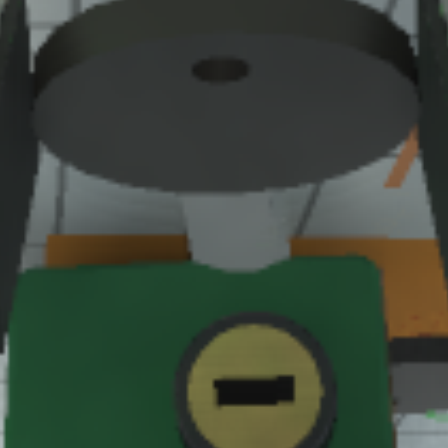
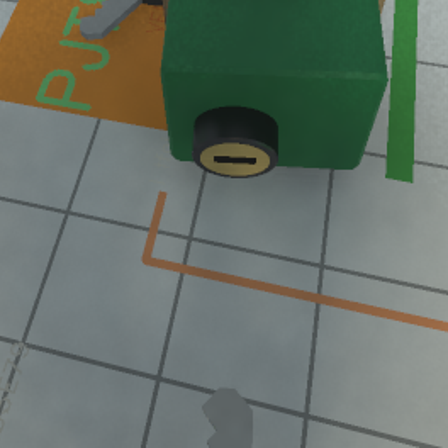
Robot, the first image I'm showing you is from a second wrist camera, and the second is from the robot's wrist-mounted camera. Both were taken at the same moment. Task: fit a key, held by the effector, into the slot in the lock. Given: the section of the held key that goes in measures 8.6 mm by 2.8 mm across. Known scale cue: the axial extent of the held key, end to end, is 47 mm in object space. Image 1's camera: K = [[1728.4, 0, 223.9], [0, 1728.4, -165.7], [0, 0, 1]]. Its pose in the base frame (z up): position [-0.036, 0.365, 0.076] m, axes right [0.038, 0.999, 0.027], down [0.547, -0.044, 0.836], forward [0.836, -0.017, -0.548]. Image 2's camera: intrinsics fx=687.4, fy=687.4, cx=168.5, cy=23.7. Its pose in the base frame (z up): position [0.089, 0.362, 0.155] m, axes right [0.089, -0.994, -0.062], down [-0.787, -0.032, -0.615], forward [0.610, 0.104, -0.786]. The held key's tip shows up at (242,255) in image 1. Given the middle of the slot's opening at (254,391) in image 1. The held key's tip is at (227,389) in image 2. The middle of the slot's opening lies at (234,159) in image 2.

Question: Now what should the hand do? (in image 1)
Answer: It's lined up and straight, so guide it straight in.
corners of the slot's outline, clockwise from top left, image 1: (214,378), (294,375), (295,403), (214,406)
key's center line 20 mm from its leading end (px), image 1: (233,167)
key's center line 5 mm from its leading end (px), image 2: (226,423)
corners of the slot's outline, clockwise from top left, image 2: (213,155), (256,157), (255,164), (213,162)
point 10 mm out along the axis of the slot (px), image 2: (233,205)
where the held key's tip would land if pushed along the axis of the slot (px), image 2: (234,160)
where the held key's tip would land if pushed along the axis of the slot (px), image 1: (254,390)
